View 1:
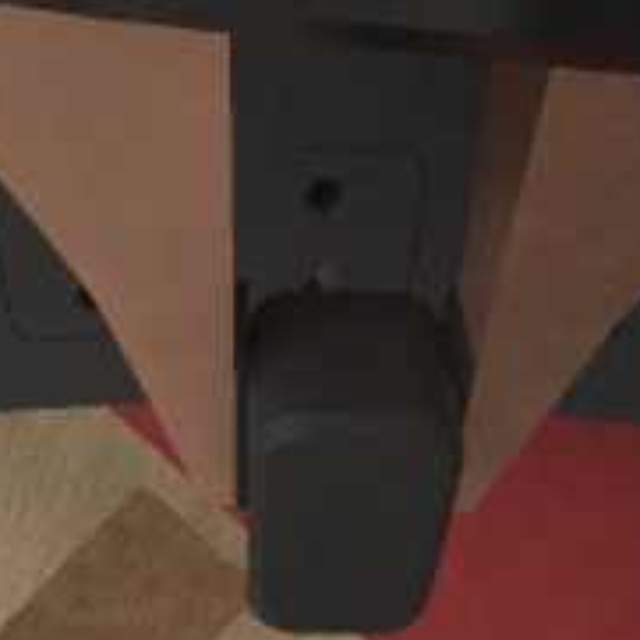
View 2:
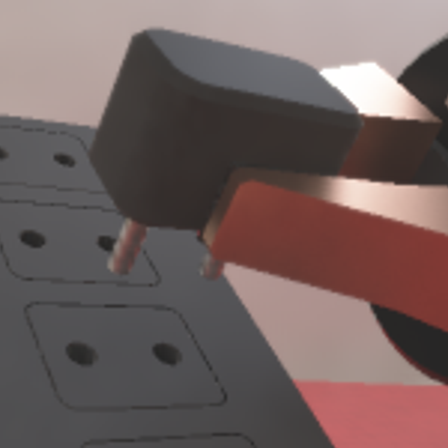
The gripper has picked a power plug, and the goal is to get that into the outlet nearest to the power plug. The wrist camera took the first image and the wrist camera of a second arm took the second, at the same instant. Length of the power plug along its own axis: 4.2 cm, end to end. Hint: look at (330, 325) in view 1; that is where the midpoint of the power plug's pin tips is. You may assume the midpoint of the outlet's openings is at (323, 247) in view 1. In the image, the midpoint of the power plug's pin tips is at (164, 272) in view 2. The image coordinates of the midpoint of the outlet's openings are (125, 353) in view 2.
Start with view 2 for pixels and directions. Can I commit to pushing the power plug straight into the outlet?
Yes. It's lined up and straight, so slide it straight in.
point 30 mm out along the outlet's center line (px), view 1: (334, 367)
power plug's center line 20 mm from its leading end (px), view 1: (338, 419)
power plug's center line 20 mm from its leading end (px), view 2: (205, 181)
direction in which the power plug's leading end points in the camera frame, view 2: [-0.33, 0.79, 0.52]
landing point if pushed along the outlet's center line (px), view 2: (126, 353)
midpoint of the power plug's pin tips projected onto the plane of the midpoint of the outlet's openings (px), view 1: (322, 246)
